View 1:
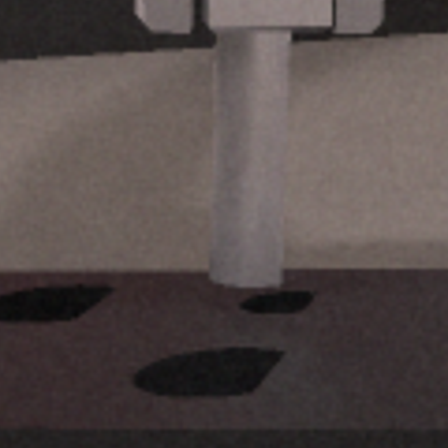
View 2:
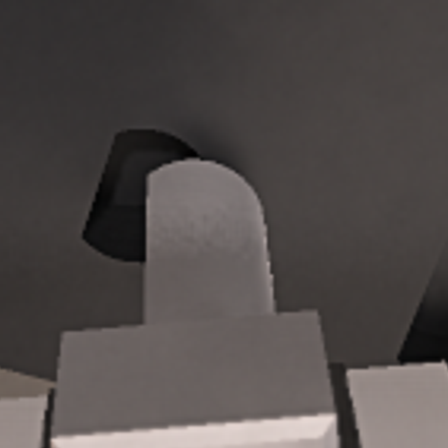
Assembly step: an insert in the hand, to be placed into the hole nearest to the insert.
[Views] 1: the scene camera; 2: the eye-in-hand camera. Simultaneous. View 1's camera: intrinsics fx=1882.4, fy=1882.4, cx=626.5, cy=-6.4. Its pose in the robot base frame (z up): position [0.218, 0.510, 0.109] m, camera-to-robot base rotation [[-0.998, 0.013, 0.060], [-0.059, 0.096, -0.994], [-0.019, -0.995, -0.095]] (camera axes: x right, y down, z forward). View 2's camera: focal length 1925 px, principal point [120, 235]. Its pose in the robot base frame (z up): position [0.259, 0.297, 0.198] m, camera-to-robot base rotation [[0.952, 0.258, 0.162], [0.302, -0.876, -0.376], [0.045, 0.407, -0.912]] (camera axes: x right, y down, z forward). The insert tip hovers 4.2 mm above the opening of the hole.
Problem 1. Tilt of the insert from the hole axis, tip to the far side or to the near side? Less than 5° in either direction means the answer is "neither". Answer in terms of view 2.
neither

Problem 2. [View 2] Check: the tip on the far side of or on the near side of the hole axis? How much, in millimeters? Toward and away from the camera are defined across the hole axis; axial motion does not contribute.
far side, 1.9 mm

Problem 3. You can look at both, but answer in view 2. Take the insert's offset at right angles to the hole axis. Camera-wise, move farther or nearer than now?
Nearer

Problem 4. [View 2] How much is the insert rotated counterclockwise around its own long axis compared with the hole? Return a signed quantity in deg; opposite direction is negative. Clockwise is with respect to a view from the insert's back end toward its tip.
+24

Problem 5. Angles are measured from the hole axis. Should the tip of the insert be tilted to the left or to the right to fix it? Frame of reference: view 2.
The tip should be tilted to the left.

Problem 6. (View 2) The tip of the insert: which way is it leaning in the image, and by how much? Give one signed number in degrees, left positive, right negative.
-3°

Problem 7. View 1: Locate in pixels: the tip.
[252, 276]

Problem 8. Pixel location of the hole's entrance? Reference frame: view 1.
[284, 302]

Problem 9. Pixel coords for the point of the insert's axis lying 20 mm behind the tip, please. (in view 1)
[256, 146]

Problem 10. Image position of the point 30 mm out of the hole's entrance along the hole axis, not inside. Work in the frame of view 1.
[277, 106]

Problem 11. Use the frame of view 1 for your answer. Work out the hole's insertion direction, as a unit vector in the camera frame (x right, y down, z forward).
[0.02, 1.00, 0.09]

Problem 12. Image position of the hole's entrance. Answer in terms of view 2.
[139, 196]

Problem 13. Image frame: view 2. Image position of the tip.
[193, 225]

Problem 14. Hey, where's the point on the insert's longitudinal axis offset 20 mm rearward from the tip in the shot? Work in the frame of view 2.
[196, 318]

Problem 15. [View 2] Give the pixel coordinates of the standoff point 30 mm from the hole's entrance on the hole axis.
[160, 346]

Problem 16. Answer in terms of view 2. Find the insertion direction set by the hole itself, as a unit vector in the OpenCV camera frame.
[-0.05, -0.41, 0.91]

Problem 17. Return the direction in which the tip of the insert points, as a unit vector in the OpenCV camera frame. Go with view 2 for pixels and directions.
[0.02, -0.38, 0.92]

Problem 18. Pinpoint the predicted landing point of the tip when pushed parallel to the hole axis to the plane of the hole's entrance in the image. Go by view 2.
[189, 207]

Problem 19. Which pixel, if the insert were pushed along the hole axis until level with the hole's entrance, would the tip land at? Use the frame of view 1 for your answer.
[253, 303]
